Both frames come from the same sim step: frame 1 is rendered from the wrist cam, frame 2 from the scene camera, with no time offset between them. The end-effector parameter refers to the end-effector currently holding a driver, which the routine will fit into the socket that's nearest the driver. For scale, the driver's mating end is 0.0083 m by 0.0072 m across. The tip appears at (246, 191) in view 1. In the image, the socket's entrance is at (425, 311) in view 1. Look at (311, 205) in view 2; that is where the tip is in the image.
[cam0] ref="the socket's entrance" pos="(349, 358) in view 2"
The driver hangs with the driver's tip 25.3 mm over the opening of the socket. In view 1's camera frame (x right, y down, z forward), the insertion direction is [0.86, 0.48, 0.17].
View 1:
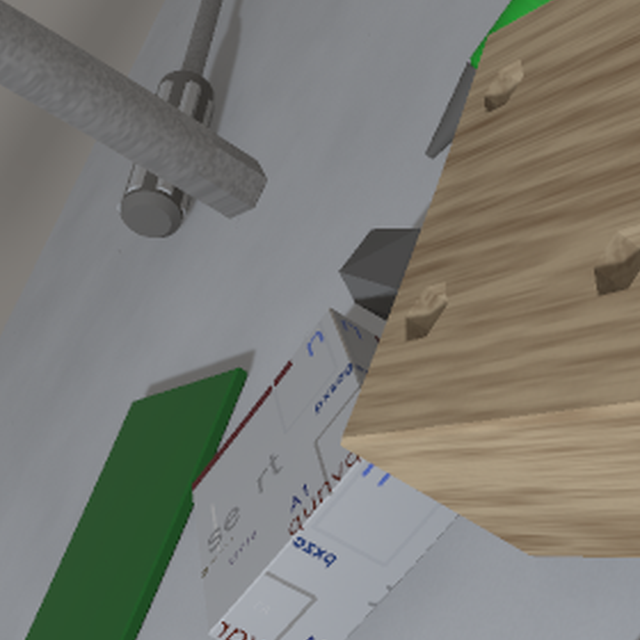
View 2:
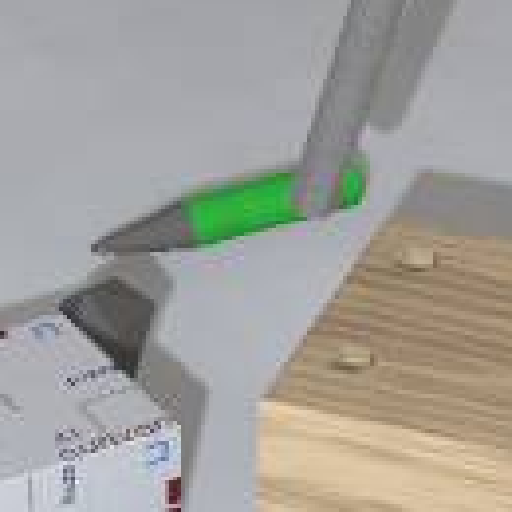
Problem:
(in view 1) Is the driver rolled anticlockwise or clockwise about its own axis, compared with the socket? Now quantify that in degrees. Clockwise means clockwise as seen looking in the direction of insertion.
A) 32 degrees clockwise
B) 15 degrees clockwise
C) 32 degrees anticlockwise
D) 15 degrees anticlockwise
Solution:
D
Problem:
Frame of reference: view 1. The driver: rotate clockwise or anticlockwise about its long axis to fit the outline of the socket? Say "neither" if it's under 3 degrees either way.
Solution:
clockwise
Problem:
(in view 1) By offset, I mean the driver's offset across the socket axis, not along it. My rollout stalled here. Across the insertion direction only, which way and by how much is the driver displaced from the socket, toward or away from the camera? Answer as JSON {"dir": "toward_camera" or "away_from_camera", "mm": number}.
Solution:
{"dir": "away_from_camera", "mm": 10.2}
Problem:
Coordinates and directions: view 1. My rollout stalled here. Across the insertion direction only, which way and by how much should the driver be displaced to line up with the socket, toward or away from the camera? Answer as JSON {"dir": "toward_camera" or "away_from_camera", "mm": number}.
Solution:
{"dir": "toward_camera", "mm": 10.2}
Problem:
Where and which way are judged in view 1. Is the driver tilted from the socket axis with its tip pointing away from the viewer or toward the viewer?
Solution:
away
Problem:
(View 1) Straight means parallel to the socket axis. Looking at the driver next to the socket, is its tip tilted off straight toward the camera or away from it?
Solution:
Its tip is tilted off away from the camera.
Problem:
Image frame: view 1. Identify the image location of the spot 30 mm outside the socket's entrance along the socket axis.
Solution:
(231, 189)
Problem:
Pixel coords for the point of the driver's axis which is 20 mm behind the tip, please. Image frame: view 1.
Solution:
(128, 118)
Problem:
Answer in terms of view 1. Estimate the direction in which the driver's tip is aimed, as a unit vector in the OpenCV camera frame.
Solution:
[0.80, 0.38, 0.46]
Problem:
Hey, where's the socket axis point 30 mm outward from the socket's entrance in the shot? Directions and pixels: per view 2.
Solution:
(352, 203)
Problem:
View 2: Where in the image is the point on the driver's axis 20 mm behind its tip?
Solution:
(340, 116)
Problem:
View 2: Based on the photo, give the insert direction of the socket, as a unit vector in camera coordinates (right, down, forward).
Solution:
[0.00, 0.87, 0.49]
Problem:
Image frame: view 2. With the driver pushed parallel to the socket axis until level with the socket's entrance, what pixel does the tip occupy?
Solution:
(310, 334)
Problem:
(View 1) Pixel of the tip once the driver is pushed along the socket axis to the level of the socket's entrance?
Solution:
(400, 288)
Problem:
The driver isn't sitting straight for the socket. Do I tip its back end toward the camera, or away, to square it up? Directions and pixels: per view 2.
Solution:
Away
